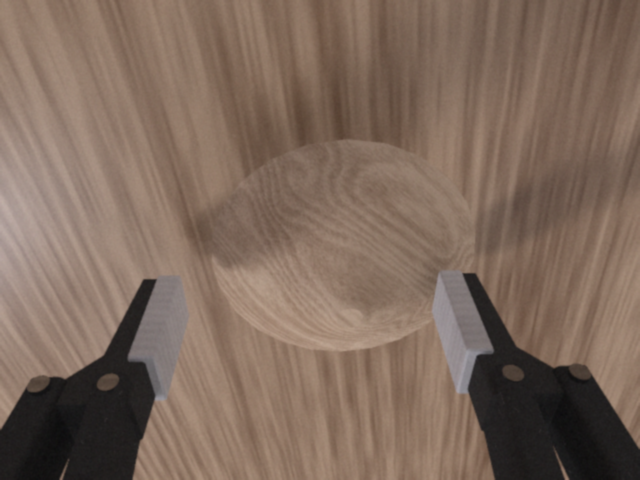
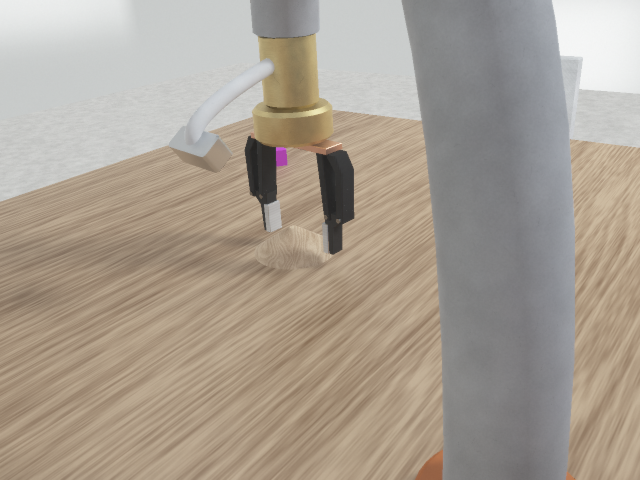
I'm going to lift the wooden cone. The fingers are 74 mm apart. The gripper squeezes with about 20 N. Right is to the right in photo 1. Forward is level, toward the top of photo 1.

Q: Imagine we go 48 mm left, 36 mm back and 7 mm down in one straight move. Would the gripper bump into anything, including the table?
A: Yes
